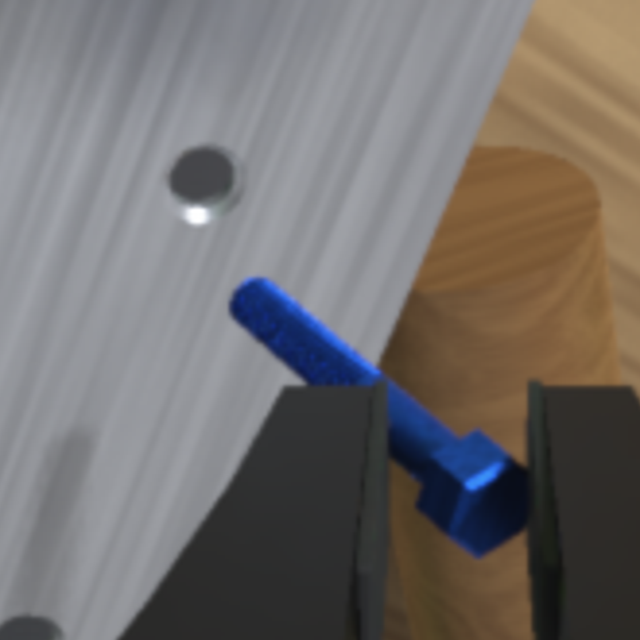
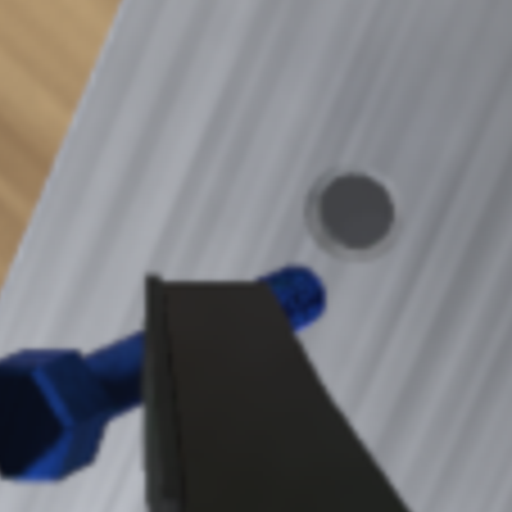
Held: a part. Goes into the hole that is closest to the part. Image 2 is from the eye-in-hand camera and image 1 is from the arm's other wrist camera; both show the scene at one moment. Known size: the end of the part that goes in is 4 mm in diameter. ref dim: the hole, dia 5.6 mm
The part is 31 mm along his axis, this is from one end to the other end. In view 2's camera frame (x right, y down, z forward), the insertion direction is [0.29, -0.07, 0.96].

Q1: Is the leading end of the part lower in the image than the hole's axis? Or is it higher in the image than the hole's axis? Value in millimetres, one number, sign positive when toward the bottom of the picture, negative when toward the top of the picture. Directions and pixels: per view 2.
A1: 1.1

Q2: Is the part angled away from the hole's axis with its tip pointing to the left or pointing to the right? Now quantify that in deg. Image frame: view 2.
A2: right, 18°

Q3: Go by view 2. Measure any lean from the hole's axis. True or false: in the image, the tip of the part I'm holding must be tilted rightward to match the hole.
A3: False

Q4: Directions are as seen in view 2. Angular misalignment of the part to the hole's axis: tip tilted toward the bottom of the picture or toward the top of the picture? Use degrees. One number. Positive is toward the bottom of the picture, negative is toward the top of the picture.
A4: -1
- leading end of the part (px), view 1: [251, 299]
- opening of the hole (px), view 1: [203, 183]
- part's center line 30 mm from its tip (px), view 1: [490, 504]
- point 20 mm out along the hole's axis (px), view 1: [251, 309]
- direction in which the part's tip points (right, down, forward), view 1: [-0.57, -0.33, 0.75]
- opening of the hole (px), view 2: [353, 213]
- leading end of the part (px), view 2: [300, 294]
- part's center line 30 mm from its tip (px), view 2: [24, 421]
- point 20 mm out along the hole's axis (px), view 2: [301, 276]
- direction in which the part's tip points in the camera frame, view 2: [0.57, -0.09, 0.82]
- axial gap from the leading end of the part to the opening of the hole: 20.3 mm
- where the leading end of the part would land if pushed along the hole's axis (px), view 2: [353, 228]
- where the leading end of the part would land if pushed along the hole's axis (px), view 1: [203, 172]
